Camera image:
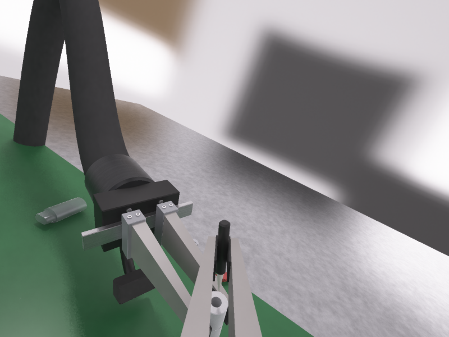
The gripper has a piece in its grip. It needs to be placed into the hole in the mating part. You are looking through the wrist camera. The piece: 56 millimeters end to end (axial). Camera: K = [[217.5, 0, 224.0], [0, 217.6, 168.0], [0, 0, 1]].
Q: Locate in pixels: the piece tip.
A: (218, 290)
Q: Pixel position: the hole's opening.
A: (216, 302)
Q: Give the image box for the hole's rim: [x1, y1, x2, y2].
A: [210, 296, 221, 307]
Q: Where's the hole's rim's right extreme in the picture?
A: (221, 303)
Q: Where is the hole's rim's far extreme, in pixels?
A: (217, 297)
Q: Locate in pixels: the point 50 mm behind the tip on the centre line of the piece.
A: (224, 230)
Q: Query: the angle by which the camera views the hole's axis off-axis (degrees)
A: 36°
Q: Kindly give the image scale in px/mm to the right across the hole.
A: 1.4
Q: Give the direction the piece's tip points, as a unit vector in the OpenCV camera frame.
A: [-0.08, 0.94, 0.34]
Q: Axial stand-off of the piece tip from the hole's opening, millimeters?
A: 9.9 mm
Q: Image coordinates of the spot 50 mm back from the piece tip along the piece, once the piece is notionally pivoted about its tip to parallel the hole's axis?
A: (232, 234)
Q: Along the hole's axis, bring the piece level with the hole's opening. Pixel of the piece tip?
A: (216, 299)
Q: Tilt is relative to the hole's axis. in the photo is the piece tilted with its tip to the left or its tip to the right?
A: right
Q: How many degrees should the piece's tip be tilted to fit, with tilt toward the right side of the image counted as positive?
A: -7°
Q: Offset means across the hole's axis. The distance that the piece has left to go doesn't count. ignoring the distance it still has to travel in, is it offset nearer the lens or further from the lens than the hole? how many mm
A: further from the lens, 1.6 mm
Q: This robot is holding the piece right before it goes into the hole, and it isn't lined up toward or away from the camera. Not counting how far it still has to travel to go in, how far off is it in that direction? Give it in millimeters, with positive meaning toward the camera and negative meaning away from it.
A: -1.6 mm
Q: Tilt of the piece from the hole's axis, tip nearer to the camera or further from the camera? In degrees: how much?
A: Nearer, 2°
